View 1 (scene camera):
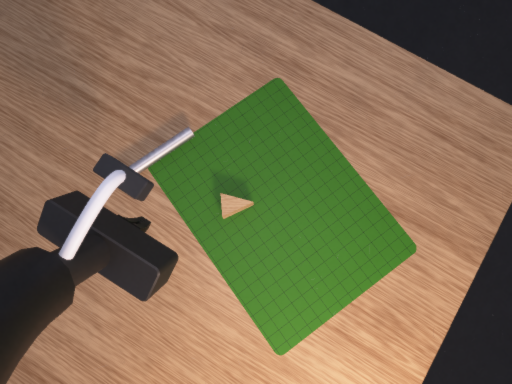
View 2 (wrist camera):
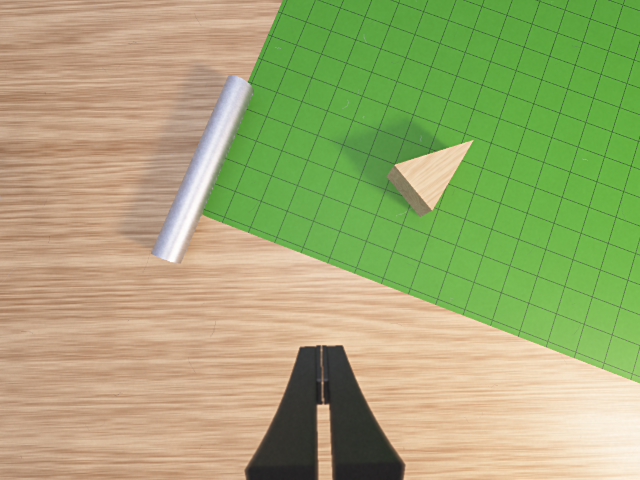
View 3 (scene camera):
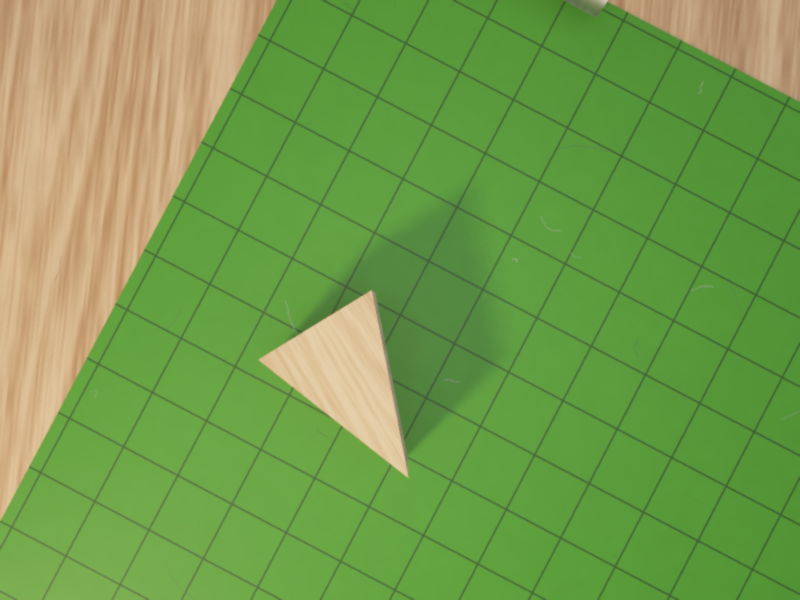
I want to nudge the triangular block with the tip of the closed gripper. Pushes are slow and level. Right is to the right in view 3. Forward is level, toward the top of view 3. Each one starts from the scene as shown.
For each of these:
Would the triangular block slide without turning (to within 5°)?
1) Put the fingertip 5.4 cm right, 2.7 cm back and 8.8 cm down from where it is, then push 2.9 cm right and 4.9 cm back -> Yes.
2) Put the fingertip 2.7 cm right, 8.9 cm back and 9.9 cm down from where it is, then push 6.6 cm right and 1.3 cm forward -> No.
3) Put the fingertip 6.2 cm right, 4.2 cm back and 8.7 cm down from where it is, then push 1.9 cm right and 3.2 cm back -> Yes.
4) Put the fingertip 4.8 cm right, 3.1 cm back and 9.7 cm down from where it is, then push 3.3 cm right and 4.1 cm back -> Yes.
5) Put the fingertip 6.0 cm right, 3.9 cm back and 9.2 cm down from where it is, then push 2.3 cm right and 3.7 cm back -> Yes.
